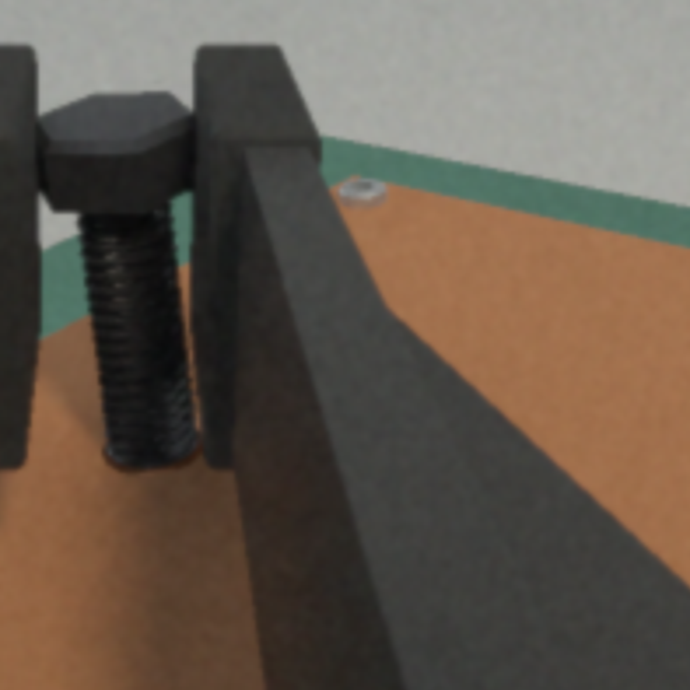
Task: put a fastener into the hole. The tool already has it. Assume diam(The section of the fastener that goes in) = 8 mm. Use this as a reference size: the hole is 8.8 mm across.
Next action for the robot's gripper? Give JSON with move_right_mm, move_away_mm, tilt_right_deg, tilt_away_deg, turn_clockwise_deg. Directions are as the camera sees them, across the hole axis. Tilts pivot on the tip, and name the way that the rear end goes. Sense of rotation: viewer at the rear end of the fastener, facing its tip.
{"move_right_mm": 0.0, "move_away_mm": 0.1, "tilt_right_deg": 0, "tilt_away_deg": 0, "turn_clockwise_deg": 0}
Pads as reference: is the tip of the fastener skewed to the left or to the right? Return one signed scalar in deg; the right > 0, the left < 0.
7
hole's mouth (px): (153, 447)
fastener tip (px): (153, 446)
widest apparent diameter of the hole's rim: 104 px
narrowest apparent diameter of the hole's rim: 53 px
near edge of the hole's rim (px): (156, 475)
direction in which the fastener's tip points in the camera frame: [0.12, 0.91, 0.39]
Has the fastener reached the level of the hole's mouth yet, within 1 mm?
yes
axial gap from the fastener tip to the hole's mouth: 0 mm
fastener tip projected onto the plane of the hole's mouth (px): (153, 448)
